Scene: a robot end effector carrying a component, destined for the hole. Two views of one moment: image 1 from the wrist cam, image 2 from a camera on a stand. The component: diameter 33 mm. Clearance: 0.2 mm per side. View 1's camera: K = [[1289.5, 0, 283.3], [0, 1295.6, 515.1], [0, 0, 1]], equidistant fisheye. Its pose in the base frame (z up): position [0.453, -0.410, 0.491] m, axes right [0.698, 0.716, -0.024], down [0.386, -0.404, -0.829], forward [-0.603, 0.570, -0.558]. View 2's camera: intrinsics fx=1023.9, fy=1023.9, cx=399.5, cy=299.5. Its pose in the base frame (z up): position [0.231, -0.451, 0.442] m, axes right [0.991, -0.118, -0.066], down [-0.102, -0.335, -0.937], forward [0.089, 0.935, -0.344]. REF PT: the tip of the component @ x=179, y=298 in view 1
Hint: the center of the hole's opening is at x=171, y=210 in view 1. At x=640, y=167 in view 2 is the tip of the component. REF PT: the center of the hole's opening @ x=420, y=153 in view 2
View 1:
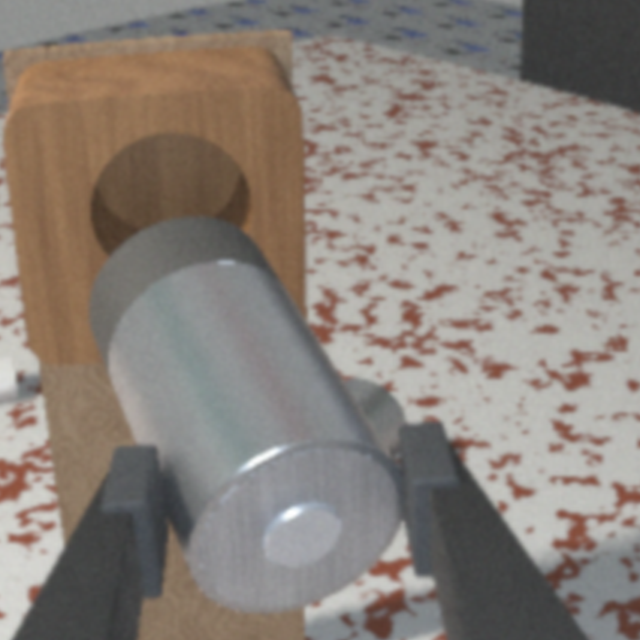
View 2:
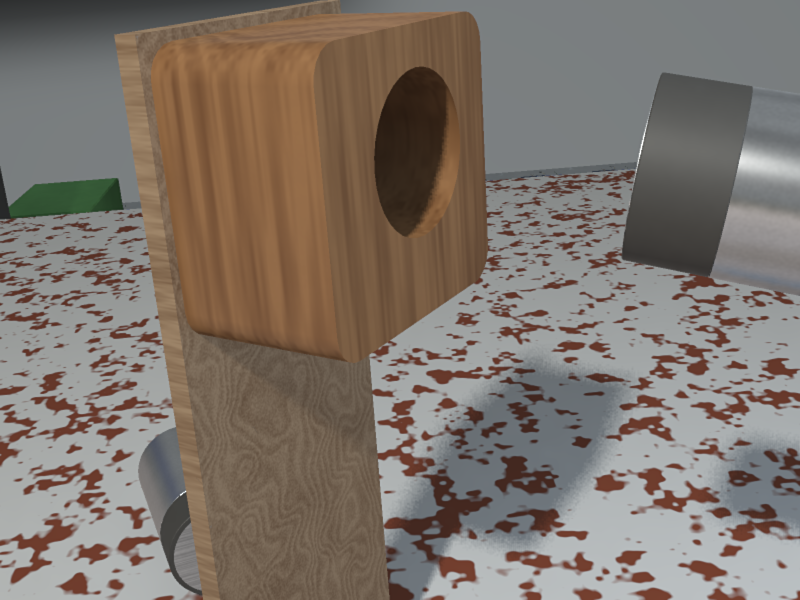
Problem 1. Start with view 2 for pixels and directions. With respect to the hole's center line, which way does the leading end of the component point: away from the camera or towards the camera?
towards
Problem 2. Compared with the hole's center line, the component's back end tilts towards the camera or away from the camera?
away
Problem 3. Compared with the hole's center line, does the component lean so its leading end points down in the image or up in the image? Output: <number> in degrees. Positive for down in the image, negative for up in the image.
-7
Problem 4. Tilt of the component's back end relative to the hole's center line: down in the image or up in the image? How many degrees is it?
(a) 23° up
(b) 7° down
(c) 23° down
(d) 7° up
b
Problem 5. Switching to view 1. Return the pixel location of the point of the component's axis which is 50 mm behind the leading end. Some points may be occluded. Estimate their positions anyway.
x=274, y=482
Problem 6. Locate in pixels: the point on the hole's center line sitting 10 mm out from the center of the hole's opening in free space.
x=173, y=227
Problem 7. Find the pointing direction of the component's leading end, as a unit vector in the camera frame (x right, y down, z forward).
[-0.34, -0.66, 0.67]
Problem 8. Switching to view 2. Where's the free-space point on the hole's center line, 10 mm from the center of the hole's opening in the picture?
x=465, y=156
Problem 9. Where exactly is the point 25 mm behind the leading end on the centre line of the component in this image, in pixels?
x=789, y=194
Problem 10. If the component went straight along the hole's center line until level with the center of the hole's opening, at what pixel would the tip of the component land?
x=420, y=153
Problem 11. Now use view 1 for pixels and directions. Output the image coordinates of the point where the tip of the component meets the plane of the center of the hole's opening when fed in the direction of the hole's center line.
x=171, y=210
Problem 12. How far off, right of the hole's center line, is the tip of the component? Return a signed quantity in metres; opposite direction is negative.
0.0000
